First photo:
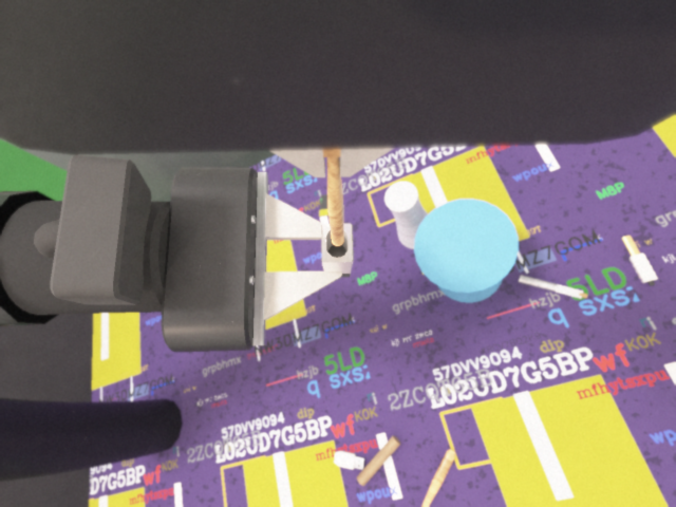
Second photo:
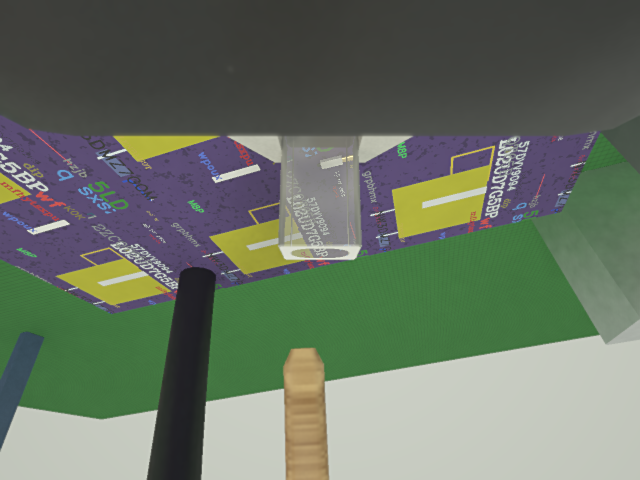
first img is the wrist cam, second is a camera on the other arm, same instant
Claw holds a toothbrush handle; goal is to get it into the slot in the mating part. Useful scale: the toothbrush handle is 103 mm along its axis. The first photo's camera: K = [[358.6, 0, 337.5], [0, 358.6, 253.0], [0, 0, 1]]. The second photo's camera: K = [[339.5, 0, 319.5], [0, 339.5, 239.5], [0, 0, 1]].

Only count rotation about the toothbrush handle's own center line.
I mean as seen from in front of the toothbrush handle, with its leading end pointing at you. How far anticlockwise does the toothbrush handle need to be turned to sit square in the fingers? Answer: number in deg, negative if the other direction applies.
0
